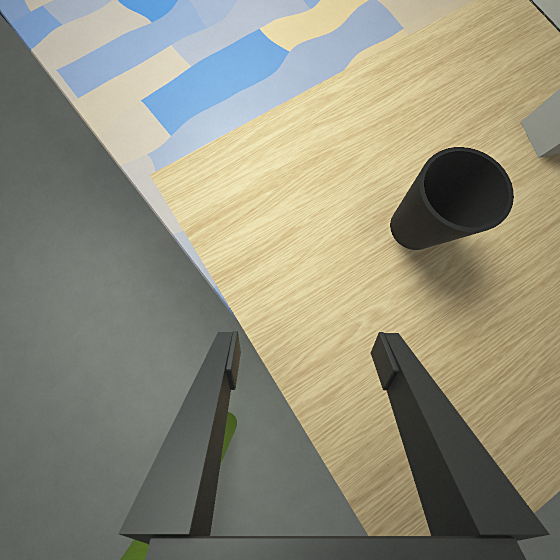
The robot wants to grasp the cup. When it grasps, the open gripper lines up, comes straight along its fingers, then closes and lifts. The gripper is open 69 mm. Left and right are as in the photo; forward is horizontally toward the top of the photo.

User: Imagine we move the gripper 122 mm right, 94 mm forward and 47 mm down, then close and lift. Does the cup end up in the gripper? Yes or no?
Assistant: Yes

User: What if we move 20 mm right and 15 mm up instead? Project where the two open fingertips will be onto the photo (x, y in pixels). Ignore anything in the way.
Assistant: (278, 343) and (430, 344)

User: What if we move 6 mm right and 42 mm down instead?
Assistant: (257, 338) and (359, 339)

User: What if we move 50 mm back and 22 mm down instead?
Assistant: (242, 430) and (365, 431)

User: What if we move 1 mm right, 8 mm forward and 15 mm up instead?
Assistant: (237, 326) and (387, 327)
